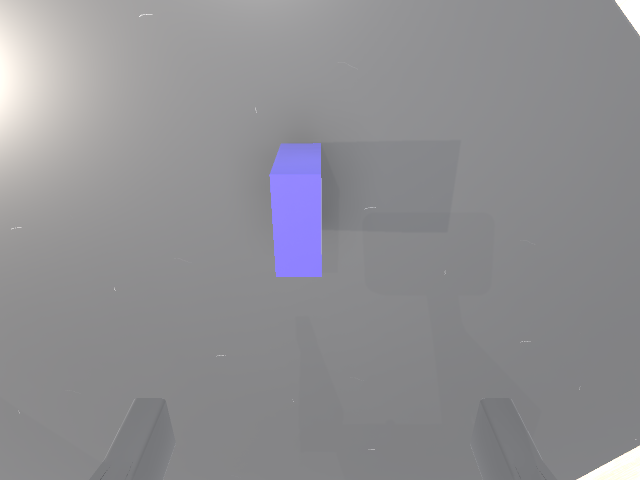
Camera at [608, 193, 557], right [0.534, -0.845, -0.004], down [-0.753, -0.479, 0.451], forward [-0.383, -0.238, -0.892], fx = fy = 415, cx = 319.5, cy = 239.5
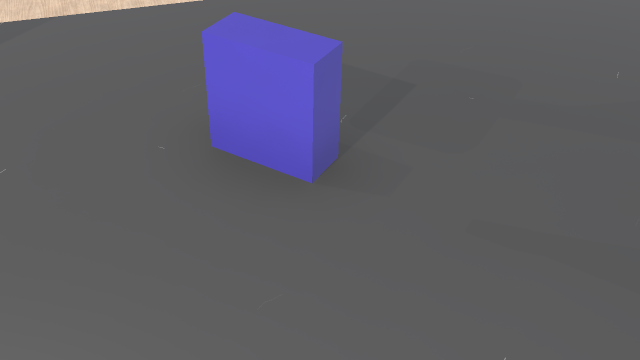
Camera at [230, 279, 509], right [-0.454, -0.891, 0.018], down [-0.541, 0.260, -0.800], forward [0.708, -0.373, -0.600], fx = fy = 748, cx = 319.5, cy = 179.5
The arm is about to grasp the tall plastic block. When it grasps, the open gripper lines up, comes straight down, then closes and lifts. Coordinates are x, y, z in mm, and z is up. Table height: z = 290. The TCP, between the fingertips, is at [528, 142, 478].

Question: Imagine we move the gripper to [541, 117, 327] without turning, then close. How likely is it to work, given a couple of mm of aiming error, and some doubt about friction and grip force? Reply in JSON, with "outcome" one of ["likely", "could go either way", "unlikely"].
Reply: {"outcome": "unlikely"}
